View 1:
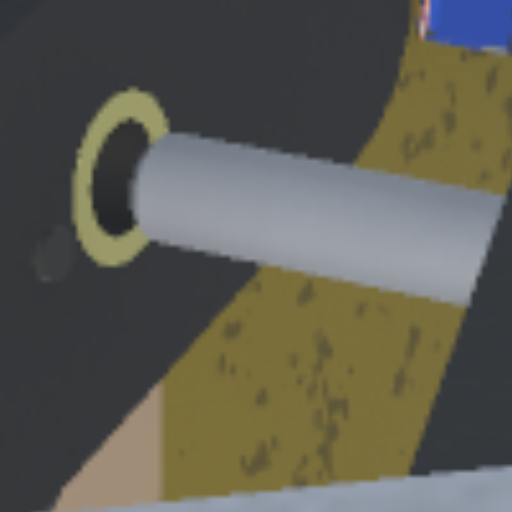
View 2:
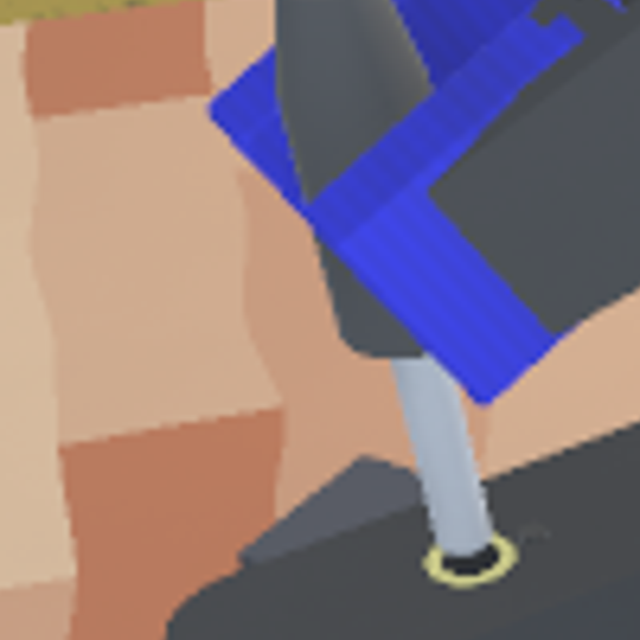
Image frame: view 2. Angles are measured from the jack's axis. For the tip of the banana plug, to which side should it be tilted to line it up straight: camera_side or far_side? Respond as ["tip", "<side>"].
["tip", "far_side"]
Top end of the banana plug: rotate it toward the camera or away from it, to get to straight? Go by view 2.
Toward
